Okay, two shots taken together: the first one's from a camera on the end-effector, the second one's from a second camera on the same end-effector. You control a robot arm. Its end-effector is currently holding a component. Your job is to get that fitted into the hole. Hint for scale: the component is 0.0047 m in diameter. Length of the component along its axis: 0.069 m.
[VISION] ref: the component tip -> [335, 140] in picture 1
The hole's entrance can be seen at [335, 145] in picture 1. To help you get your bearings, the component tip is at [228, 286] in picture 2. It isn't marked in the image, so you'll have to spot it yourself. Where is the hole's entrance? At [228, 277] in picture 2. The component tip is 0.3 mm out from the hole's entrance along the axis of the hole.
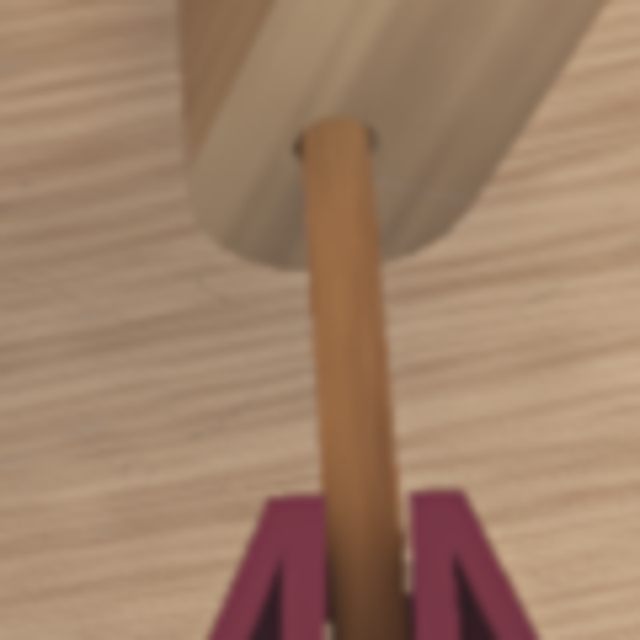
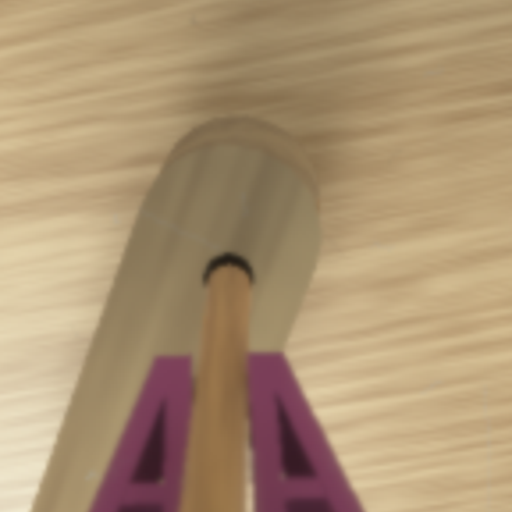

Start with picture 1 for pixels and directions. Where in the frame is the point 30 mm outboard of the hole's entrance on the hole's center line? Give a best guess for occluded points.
[377, 541]
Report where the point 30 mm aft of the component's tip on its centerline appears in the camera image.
[363, 529]
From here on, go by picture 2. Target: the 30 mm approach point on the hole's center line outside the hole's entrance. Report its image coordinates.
[212, 355]
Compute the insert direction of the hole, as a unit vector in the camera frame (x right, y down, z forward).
[0.05, -0.21, 0.98]
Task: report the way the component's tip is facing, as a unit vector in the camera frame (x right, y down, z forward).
[0.02, -0.24, 0.97]
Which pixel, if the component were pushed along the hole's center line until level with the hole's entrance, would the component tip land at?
[228, 285]
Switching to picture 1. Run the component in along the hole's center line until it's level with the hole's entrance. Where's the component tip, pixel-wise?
[335, 137]
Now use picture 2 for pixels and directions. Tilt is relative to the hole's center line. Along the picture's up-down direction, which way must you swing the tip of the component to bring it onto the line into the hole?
Downward
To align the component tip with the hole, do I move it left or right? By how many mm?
0 mm
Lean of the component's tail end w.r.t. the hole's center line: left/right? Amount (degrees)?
Right, 1.6°
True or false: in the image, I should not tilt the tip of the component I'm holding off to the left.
True
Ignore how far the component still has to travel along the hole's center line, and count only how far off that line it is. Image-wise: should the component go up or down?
Up
